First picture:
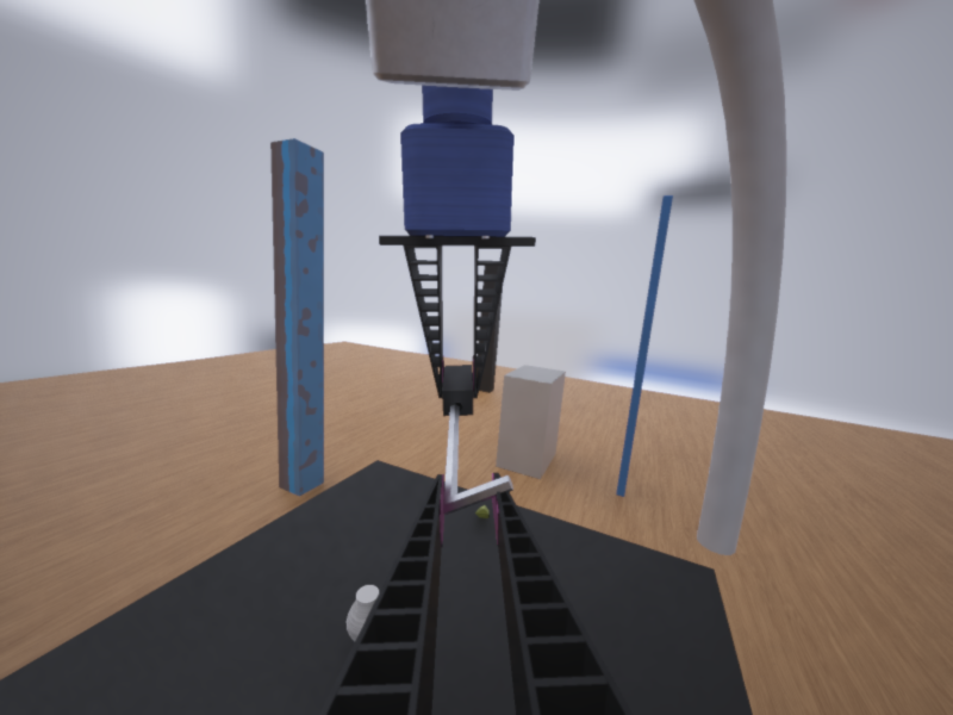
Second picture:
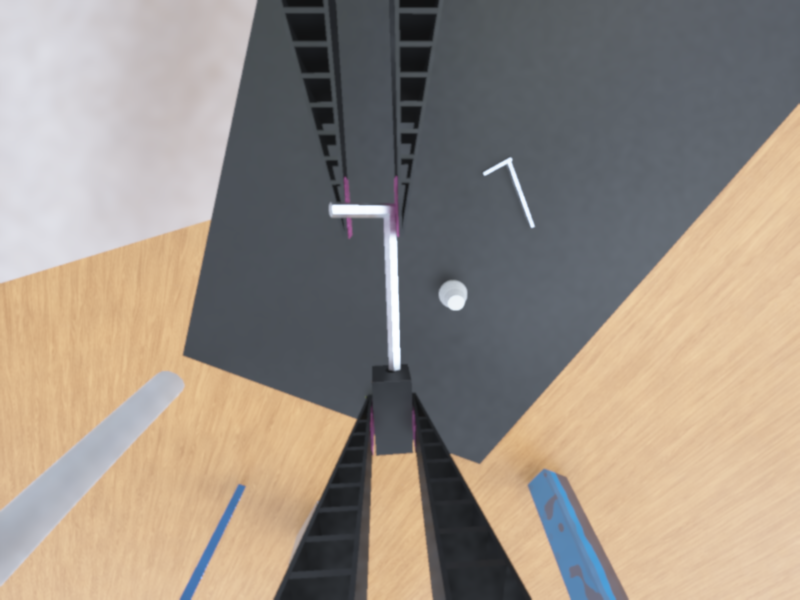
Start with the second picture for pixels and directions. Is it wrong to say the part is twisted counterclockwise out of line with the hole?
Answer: No
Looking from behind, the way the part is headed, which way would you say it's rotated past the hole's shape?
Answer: Counterclockwise.
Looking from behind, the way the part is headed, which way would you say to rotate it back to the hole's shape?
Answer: Clockwise.
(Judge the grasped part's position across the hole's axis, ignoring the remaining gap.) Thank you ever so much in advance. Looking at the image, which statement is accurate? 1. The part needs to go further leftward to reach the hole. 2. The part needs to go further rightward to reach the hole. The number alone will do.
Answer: 1
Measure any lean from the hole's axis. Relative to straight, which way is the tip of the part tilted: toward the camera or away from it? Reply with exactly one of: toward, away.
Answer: toward
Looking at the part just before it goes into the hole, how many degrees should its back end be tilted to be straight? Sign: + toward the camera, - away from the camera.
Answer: +2.0°
